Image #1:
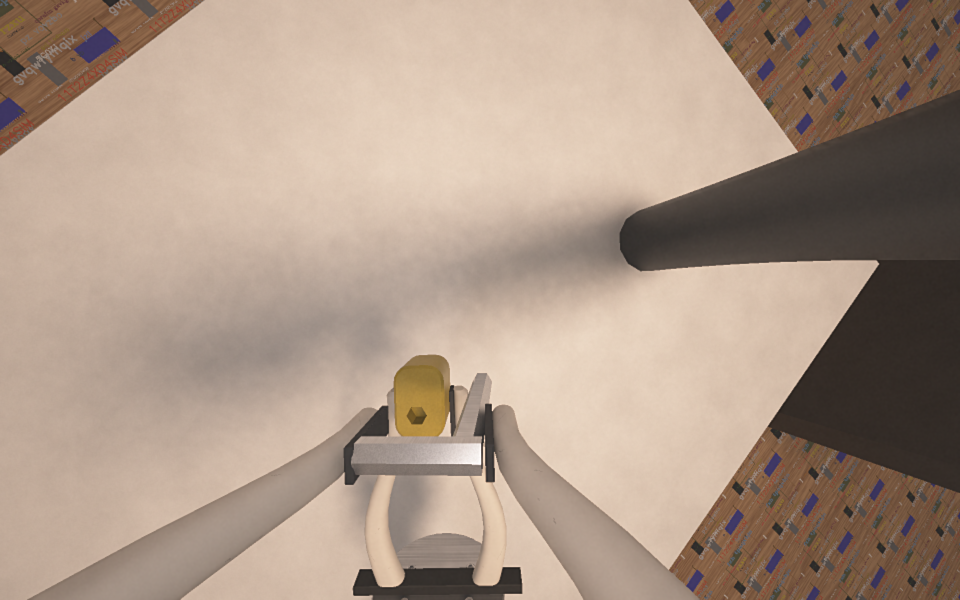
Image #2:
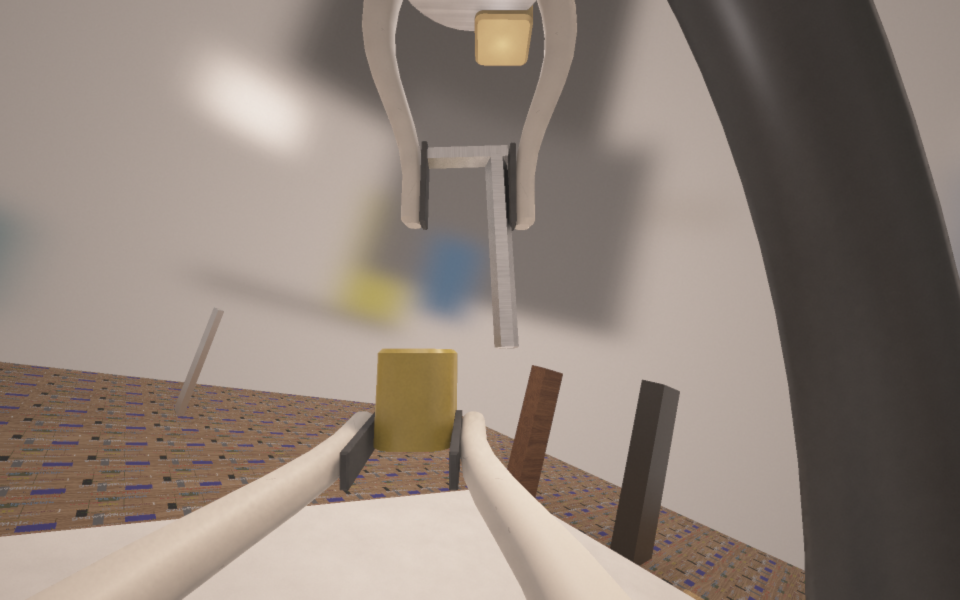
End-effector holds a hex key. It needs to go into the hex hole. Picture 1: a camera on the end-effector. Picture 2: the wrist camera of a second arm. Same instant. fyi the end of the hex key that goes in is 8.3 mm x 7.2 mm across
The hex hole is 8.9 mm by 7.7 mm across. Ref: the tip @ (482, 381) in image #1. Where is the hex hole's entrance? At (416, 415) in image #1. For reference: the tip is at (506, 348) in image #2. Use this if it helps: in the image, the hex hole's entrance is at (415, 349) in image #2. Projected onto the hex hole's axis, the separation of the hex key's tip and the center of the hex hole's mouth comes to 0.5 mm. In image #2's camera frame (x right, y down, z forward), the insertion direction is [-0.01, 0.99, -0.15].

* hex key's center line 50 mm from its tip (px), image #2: (498, 208)
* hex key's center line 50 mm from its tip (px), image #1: (471, 423)

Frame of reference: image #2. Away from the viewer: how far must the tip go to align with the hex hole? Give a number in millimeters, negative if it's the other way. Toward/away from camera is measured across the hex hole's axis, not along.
-13.7

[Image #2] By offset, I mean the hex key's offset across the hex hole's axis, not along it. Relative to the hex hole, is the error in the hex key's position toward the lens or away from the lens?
Away from the lens
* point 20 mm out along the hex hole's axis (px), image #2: (417, 282)
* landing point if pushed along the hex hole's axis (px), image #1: (482, 381)
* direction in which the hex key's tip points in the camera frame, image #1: [0.07, -0.01, 1.00]

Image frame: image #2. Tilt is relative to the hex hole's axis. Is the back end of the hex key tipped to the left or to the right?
left

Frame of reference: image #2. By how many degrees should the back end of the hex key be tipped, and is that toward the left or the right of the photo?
3°, toward the right.
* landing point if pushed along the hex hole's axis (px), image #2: (506, 350)

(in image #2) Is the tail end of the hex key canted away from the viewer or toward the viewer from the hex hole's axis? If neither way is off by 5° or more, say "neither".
neither
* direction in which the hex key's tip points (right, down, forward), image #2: [0.05, 0.99, -0.16]
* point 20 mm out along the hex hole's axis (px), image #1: (406, 434)

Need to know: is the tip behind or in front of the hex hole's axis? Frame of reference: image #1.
in front

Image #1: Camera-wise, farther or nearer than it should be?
Nearer

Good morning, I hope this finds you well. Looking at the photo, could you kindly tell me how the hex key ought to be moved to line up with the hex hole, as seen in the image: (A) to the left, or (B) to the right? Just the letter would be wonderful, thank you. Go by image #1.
A
